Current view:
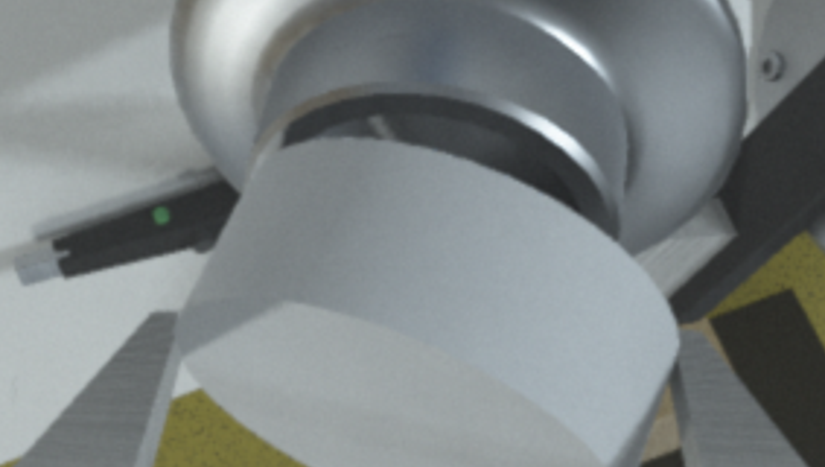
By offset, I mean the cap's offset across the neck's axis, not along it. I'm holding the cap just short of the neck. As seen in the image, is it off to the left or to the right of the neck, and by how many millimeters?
To the right, 4.3 mm

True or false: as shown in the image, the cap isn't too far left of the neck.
True

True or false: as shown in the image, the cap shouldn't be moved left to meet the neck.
False

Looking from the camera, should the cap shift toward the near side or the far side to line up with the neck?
Far side

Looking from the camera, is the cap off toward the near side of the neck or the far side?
Near side

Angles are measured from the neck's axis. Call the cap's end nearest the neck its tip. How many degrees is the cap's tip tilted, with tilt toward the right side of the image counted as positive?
12.2°

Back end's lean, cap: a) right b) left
b

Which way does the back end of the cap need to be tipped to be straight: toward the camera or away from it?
The back end needs to be tipped toward the camera.

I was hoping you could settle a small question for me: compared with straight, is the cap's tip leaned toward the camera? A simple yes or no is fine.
Yes

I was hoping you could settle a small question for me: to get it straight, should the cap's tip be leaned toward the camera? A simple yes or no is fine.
No
